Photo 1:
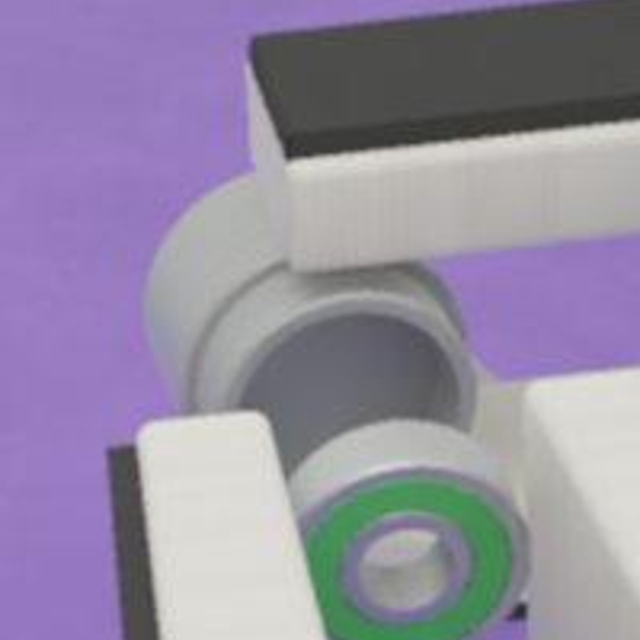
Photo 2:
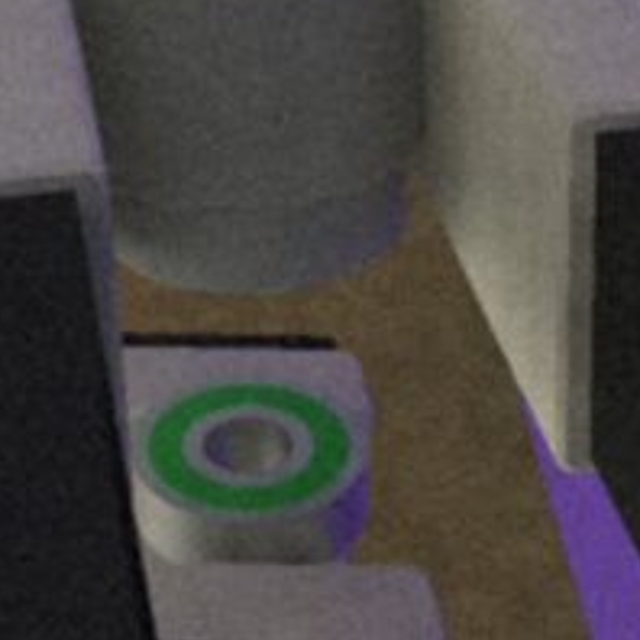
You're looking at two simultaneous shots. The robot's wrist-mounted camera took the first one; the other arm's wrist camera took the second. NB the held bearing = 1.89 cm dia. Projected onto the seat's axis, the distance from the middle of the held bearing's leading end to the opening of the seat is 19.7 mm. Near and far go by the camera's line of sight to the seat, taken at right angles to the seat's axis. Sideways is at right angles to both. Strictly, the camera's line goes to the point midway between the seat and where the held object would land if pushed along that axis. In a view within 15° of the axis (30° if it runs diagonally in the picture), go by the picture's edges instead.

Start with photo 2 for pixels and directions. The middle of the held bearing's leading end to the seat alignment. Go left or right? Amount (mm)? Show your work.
Leading end at (247, 444), seat at (254, 226)
Gap along the axis ≈ 19.7 mm
Pushed straight in, it lands at (232, 219)
Its miss has a component of 21.1 px left
Scale that way ≈ 13.14 px/mm
Offset = 21.1 / 13.14 = 1.6 mm
Answer: Right, 1.6 mm

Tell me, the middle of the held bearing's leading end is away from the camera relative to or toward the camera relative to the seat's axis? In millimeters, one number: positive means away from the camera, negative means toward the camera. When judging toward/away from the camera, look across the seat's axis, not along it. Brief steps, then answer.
Photo 2: leading end at (247, 444), seat at (254, 226)
Photo 1: leading end at (394, 527), seat at (347, 417)
Let g be the gap along the axis, d the offset away from photo 2's camera, and s the offset to the right in photo 2
s ≈ -1.6 mm
In photo 2 it looks 17.2 mm out along the axis: 0.91 g - 0.42 d = 17.2
In photo 1 it looks -0.9 mm across the axis (right is positive): -0.96 d - 0.28 s = -0.9
Solving: g = 19.5 mm, d = 1.4 mm
Answer: 1.4

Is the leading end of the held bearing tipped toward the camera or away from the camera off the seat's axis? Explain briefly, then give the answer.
Leading end at (247, 444)
10 mm back along its center line: (252, 543)
If it were straight, that would be at (255, 553)
The difference has a component of 8.9 px away from the camera
At about 6.88 px/mm, that's 8.9 / 6.88 = 1.3 mm
Its back end leans asin(1.3 / 10) = 7° that way, so its leading end points toward the camera
Answer: Toward
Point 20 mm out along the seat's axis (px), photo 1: (415, 541)
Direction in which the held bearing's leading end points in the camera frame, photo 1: [-0.04, -0.57, 0.82]
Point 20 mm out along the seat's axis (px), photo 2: (269, 457)
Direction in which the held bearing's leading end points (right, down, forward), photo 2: [-0.09, -0.89, -0.45]
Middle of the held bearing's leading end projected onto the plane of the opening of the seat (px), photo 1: (328, 406)

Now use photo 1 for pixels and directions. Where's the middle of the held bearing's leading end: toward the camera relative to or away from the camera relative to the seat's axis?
Toward

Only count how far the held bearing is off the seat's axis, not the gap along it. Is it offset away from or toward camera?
Toward
